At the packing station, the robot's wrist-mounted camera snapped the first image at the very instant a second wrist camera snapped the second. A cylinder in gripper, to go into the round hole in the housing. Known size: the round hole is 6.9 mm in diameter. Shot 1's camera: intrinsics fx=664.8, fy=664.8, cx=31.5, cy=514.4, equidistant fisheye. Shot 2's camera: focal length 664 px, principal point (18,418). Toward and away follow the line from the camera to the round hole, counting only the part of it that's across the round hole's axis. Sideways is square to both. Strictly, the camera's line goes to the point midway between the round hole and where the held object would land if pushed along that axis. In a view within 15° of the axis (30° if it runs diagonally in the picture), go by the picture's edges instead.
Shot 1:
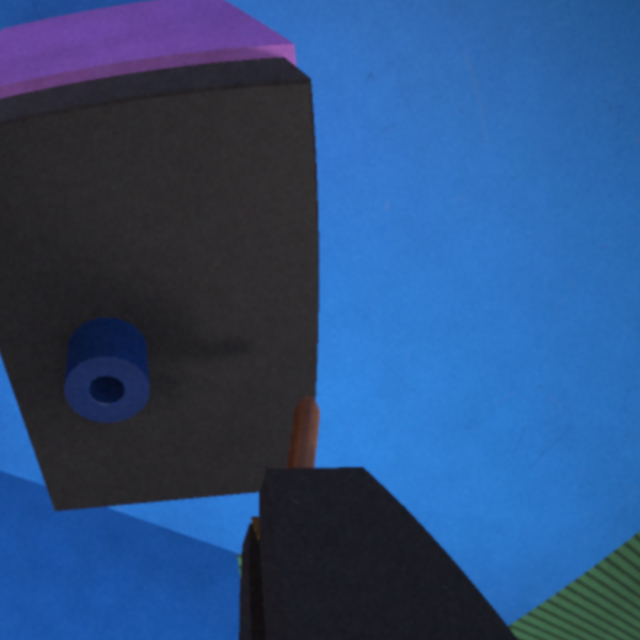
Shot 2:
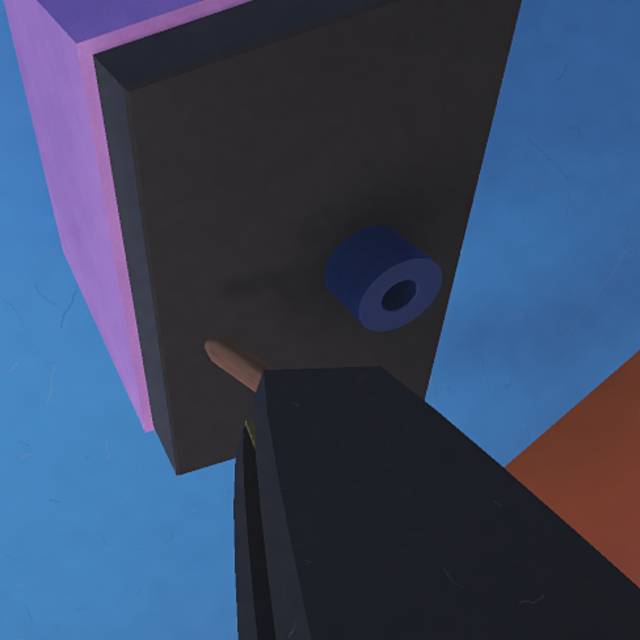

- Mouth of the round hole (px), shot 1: (106,390)
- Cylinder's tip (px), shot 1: (308,401)
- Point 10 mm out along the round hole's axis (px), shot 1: (106,425)
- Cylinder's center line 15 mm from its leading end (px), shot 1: (301,459)
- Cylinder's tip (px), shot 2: (211,343)
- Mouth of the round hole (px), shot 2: (399,296)
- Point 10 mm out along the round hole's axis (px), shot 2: (431,325)
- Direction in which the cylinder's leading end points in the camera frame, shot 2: [-0.42, -0.52, 0.75]
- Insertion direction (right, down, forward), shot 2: [-0.17, -0.67, 0.72]
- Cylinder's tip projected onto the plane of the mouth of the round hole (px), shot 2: (205,335)
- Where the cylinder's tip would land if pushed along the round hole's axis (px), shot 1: (305,392)
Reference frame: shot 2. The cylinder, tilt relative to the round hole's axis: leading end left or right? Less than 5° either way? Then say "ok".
Left
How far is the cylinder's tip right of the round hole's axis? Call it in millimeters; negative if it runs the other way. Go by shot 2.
-30.6
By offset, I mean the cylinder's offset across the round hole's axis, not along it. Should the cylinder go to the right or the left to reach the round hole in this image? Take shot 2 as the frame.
The right
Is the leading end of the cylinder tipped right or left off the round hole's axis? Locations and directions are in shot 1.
Right
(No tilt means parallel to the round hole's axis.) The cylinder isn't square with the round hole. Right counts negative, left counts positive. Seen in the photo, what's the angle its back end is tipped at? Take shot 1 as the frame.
16°
